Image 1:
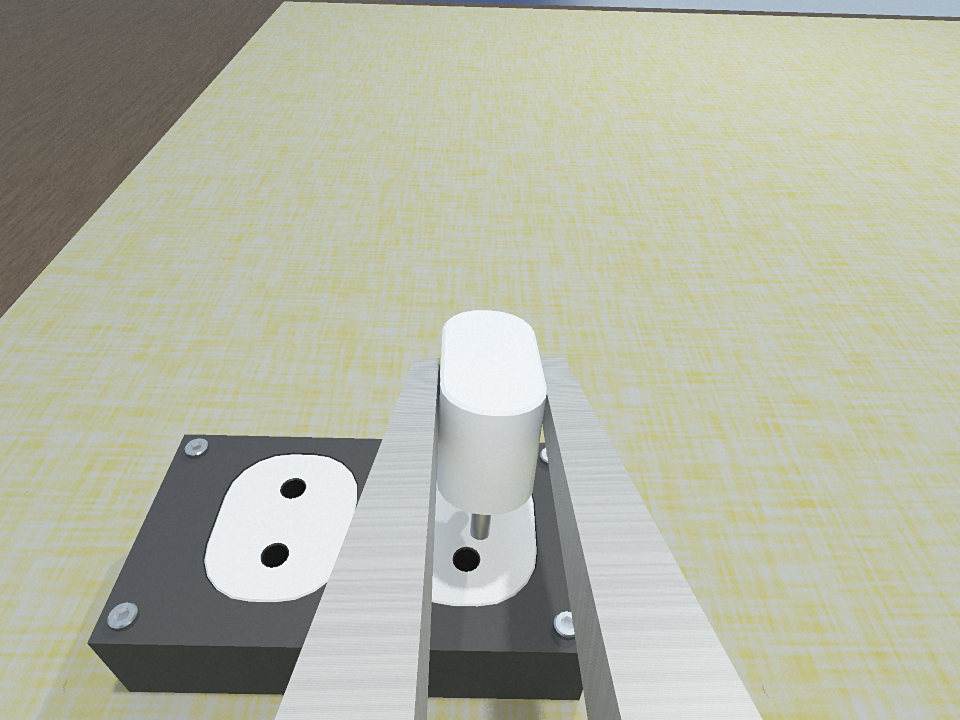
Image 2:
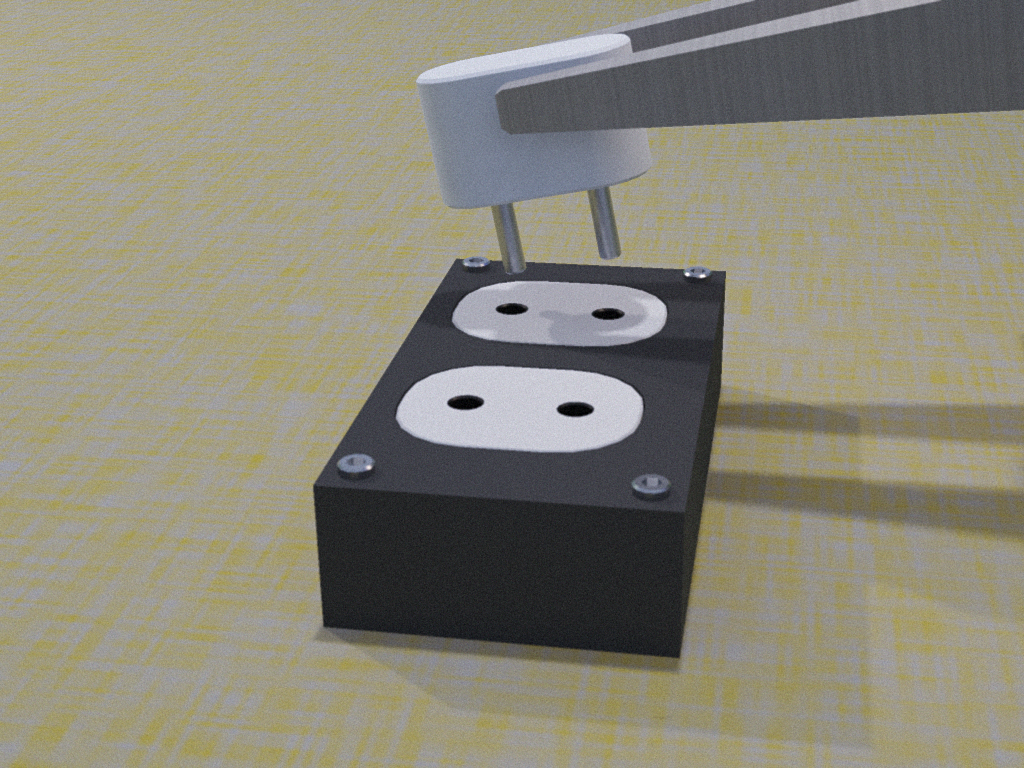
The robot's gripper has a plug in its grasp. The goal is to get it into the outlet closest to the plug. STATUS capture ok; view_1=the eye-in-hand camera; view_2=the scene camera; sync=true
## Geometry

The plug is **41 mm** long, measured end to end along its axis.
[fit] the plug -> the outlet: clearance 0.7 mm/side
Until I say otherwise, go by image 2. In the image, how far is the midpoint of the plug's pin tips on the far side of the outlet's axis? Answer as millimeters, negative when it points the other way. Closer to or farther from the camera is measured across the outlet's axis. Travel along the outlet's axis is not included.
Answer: 2
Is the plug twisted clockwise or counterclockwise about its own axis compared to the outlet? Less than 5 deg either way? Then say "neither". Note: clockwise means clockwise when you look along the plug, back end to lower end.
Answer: neither
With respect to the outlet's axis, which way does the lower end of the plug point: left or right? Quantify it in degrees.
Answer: Right, 10.9 deg
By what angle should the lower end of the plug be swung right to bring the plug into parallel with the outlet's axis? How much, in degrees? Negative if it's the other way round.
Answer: -10.9
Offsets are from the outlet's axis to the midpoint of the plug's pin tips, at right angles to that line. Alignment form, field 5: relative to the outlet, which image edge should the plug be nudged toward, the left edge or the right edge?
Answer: Left edge
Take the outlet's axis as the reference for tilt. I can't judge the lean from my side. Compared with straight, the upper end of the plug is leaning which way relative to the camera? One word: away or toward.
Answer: away
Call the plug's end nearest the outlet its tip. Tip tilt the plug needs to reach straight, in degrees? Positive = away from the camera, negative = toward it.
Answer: +3.9°
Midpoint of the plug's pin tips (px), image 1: [478, 504]
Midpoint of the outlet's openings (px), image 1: [467, 524]
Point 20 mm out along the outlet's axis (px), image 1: [468, 473]
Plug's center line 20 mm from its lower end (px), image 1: [484, 436]
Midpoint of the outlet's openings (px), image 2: [559, 311]
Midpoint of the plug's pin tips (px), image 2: [563, 264]
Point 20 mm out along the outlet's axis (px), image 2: [559, 213]
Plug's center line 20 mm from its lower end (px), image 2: [543, 165]
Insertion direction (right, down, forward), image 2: [0.01, 0.91, 0.41]
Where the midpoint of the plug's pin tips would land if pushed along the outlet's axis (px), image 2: [563, 306]
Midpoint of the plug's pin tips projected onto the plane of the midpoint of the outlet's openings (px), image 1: [477, 525]
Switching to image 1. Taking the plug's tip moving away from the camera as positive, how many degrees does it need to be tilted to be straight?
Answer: 11.3°
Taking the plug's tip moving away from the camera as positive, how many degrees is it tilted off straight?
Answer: -11.3°
